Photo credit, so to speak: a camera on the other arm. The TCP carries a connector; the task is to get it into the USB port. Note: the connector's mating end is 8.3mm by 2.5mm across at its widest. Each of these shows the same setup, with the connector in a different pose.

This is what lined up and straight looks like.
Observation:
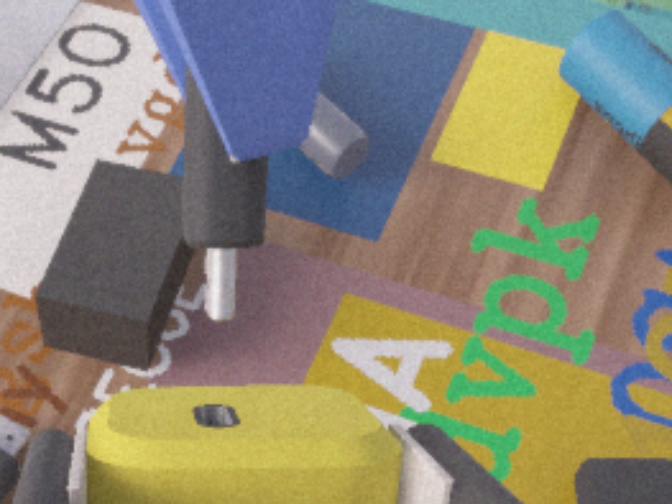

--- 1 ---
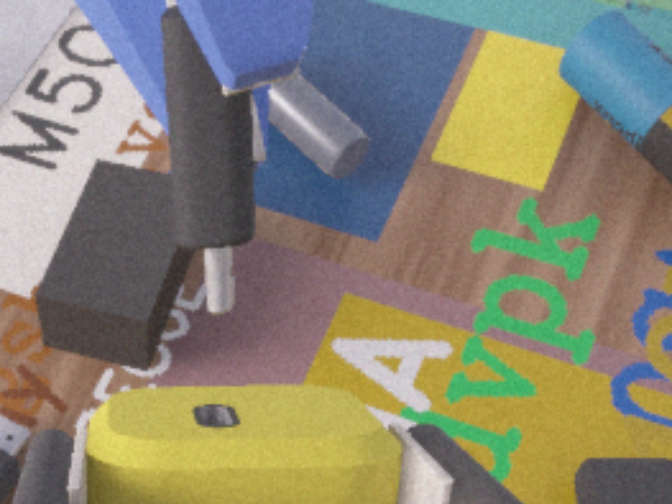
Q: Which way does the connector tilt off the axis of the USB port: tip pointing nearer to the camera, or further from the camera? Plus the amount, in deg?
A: further, 11 degrees

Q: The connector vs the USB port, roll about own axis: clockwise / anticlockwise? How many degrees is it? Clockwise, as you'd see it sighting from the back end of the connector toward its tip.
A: clockwise, 7 degrees

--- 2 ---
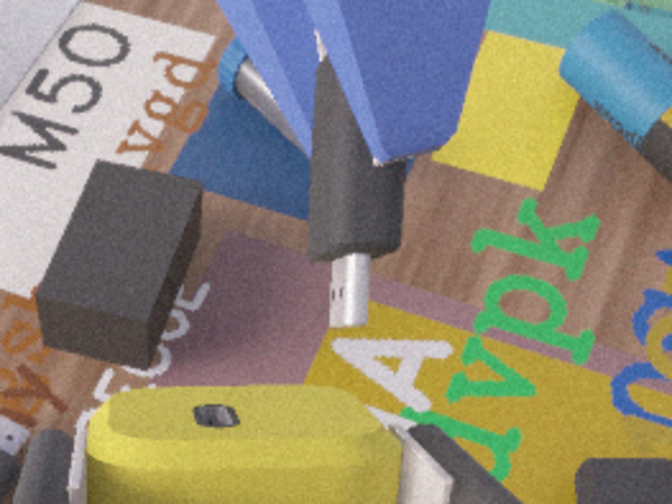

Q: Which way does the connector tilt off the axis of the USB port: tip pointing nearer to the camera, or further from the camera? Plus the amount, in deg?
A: nearer, 10 degrees

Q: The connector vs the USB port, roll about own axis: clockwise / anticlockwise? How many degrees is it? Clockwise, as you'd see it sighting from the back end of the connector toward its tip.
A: anticlockwise, 1 degree

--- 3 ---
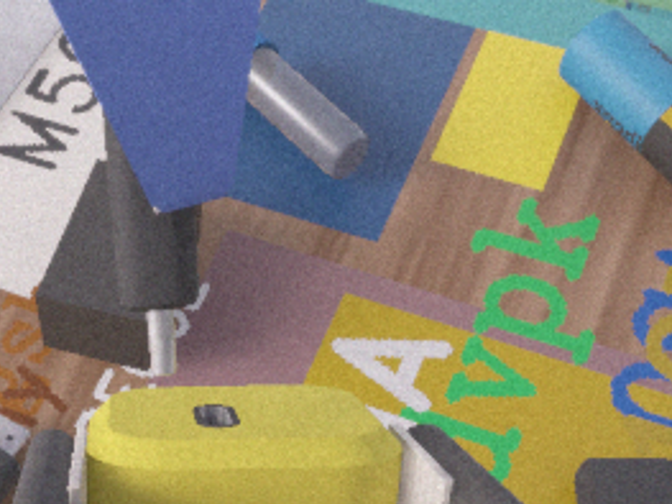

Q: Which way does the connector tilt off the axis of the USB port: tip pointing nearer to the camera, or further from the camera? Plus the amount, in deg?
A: further, 8 degrees

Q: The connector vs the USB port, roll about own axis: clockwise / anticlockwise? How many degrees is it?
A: 0 degrees

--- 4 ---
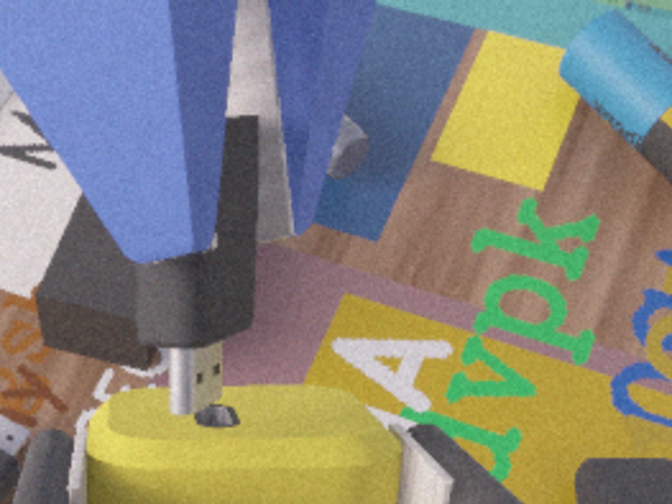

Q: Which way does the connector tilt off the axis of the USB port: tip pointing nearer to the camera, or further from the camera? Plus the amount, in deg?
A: further, 2 degrees

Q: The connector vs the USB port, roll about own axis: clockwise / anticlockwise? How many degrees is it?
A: clockwise, 31 degrees

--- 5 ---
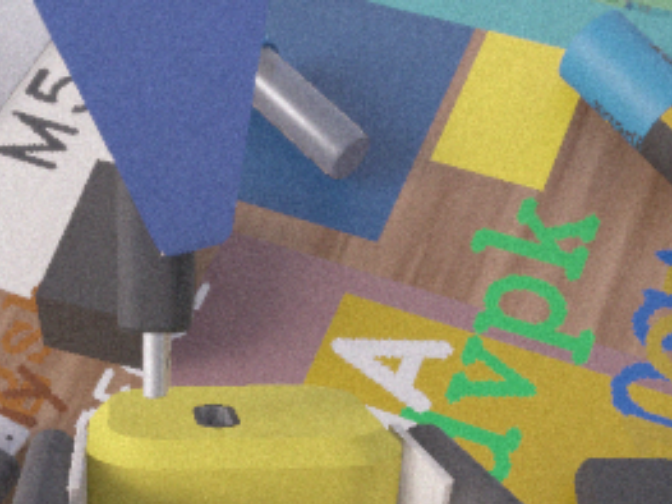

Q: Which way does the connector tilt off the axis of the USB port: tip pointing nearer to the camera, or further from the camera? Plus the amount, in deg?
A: 0 degrees

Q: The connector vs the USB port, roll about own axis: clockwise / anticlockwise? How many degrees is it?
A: clockwise, 6 degrees

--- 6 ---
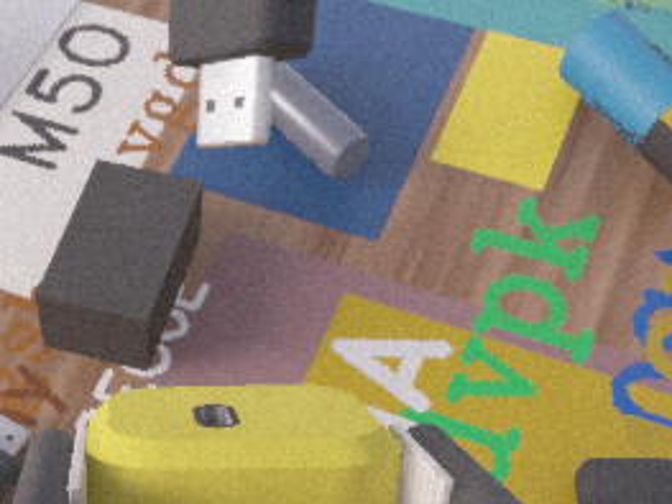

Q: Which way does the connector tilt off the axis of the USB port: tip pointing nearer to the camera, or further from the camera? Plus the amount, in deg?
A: nearer, 4 degrees

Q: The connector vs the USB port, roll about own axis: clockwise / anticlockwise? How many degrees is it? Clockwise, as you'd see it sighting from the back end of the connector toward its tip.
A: anticlockwise, 39 degrees
